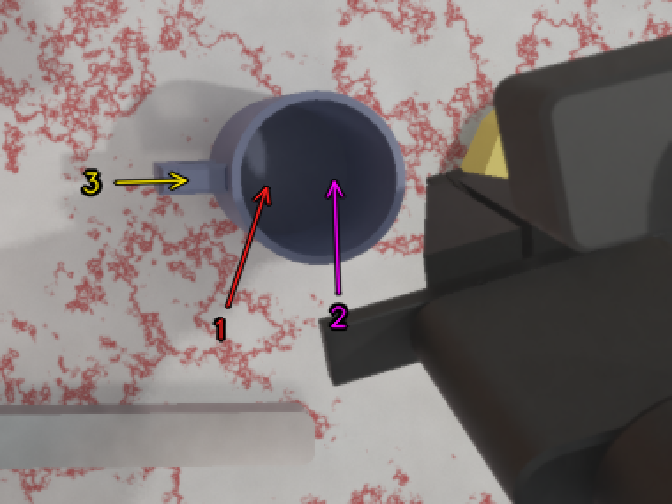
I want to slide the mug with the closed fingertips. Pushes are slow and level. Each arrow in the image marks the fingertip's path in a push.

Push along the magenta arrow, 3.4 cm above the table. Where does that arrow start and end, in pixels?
From (338, 293) to (334, 182)

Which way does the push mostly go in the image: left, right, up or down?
up

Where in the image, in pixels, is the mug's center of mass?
(280, 172)

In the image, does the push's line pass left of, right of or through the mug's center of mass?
Right of it

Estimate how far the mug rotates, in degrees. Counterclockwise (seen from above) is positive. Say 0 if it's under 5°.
27
